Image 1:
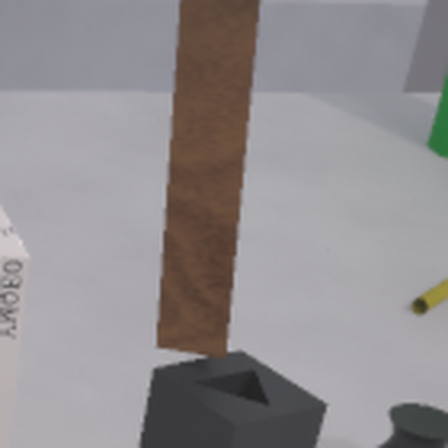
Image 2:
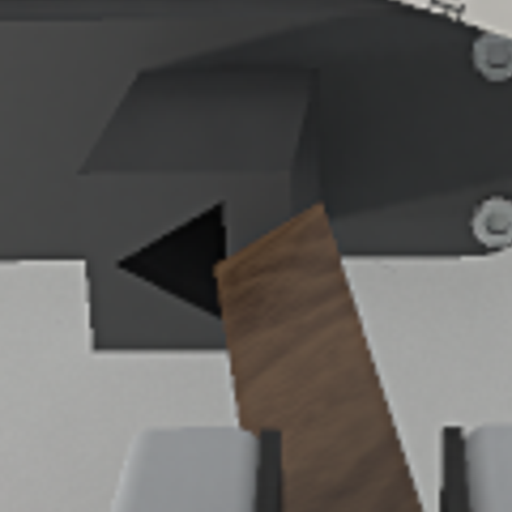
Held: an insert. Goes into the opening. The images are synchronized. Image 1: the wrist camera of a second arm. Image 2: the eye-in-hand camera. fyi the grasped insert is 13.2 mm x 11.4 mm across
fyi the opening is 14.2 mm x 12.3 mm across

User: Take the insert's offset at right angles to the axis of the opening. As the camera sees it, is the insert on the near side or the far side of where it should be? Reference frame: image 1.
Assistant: the far side

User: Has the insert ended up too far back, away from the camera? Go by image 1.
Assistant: Yes

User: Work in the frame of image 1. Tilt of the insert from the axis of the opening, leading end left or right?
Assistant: Right

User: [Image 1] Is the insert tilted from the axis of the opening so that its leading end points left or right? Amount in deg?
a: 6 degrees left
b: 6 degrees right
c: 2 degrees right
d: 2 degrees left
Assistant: b

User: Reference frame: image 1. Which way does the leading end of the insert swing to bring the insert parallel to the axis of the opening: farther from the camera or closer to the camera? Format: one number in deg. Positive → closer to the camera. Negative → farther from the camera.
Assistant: -7

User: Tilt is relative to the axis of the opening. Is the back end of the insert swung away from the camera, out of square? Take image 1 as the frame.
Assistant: Yes

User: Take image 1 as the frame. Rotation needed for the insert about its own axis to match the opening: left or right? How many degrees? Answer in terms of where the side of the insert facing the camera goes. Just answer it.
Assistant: 1 degree right
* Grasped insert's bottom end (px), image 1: (198, 347)
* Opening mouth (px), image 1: (238, 385)
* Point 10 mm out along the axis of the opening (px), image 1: (250, 333)
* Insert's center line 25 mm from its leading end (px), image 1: (210, 206)
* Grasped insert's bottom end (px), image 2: (286, 262)
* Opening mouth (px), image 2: (189, 263)
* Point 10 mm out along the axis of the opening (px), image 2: (177, 296)
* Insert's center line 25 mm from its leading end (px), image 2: (308, 350)
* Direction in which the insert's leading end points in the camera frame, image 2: [-0.13, -0.40, 0.91]
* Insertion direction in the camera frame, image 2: [0.03, -0.40, 0.92]
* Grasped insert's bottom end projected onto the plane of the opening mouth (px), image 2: (288, 254)
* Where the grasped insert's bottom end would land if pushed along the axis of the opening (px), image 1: (195, 360)

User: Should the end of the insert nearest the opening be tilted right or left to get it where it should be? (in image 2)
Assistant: right

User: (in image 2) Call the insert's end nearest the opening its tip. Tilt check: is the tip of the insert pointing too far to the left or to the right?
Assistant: left
